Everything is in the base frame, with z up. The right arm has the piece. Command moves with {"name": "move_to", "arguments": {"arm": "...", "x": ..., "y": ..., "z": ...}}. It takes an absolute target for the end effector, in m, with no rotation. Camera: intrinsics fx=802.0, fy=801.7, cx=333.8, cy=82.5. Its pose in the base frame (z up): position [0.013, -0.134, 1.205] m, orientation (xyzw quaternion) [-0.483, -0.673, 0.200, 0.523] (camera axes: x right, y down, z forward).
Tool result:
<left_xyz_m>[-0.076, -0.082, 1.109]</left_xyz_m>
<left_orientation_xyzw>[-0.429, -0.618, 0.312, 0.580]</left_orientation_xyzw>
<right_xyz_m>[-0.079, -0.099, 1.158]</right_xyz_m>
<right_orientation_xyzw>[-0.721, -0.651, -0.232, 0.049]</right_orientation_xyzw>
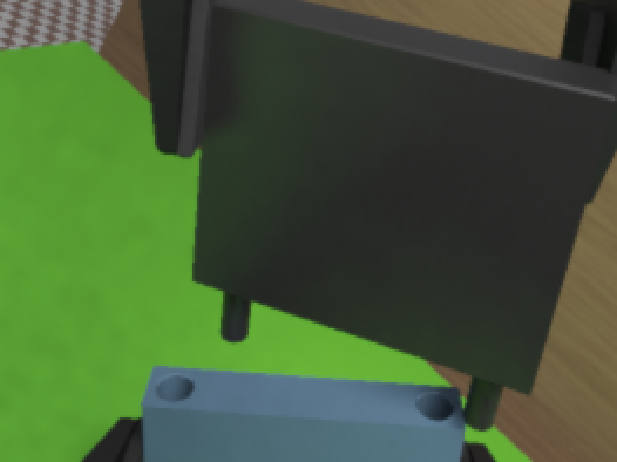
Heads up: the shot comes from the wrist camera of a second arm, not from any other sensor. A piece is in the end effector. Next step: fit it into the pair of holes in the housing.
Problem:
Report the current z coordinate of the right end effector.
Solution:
1.158 m
